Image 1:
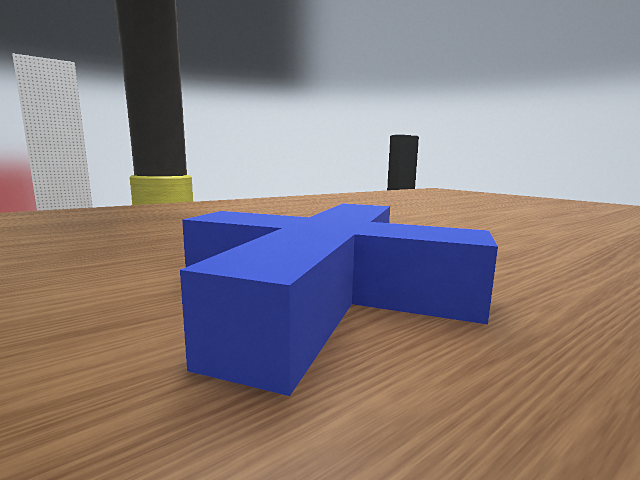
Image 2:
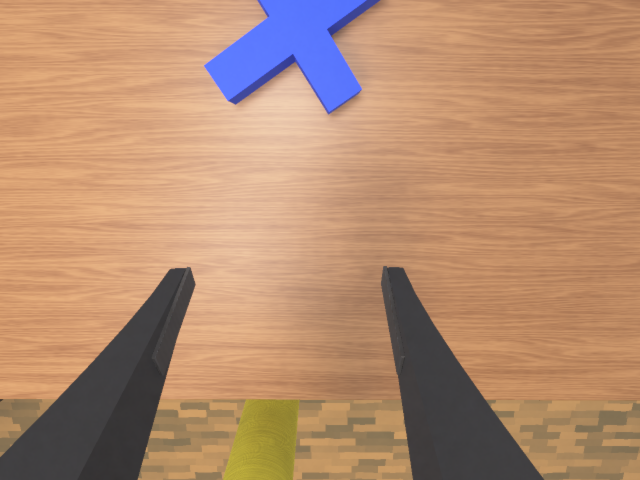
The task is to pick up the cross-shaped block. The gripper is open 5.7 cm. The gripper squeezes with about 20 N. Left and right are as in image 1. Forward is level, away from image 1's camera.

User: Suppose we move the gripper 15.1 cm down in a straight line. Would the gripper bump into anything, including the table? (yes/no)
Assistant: no
